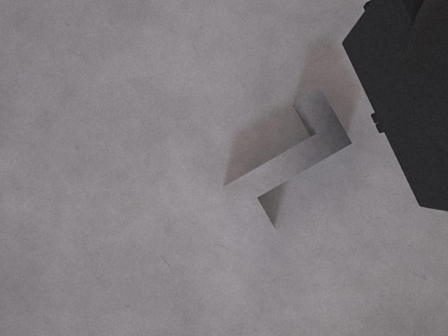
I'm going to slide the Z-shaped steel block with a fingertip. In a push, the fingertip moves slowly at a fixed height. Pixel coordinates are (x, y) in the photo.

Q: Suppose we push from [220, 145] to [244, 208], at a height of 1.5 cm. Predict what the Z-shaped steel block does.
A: It slides, and turns counterclockwise by about 25° (seen from above).

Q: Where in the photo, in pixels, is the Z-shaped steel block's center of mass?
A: [285, 166]
